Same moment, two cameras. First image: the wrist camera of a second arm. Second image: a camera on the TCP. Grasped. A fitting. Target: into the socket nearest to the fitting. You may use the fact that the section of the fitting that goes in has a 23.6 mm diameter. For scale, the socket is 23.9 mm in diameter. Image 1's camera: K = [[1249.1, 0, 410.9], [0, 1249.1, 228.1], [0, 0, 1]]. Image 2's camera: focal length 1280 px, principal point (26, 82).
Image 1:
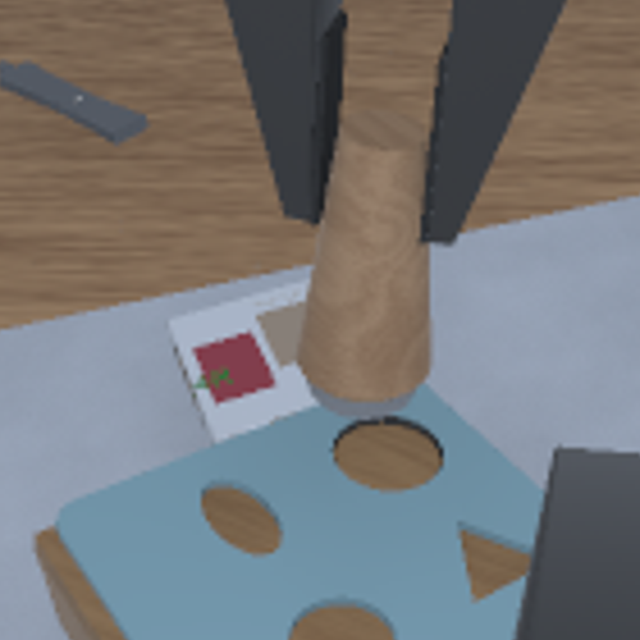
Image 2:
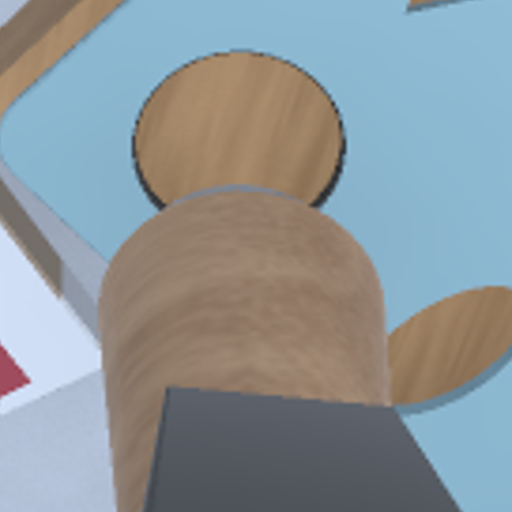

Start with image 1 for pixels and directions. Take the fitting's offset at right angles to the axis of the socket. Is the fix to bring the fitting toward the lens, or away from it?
Toward the lens, 1 mm.

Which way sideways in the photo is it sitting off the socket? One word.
left
